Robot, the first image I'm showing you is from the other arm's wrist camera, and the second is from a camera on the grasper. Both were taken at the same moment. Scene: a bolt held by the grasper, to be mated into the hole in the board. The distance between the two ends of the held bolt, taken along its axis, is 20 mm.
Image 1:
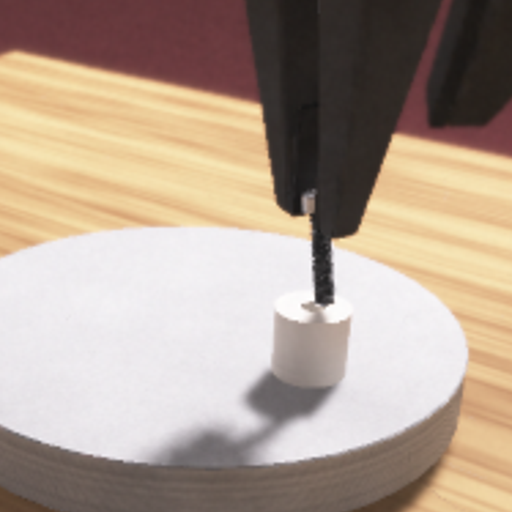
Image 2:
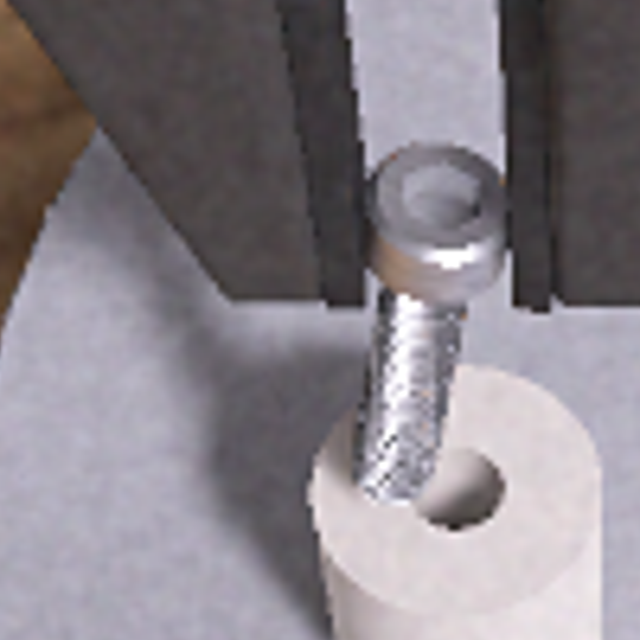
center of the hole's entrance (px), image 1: (313, 306)
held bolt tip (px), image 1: (324, 303)
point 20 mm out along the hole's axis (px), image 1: (322, 201)
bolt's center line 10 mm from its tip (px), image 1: (322, 248)
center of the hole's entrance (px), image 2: (456, 488)
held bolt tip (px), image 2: (391, 471)
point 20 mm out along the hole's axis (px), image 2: (432, 230)
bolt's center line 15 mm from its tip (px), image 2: (428, 272)
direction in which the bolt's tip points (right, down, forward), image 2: [-0.16, 0.42, 0.89]
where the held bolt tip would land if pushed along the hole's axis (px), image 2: (394, 492)
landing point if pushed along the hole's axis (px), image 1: (324, 312)

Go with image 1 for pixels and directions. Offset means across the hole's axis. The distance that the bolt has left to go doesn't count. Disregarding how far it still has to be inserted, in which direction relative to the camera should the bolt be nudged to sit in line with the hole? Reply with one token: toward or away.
away

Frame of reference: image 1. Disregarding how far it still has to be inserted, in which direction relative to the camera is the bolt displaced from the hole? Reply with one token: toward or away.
toward

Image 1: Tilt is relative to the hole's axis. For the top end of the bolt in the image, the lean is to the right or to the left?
left

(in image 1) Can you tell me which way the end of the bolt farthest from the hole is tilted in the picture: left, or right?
Left

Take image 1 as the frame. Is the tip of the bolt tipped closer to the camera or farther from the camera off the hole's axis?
closer

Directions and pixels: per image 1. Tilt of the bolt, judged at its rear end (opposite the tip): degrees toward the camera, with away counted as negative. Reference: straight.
-7°

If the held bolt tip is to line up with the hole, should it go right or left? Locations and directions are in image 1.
left

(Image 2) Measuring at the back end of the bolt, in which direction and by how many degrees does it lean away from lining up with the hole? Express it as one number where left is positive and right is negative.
-10°

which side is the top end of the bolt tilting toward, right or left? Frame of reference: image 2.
right
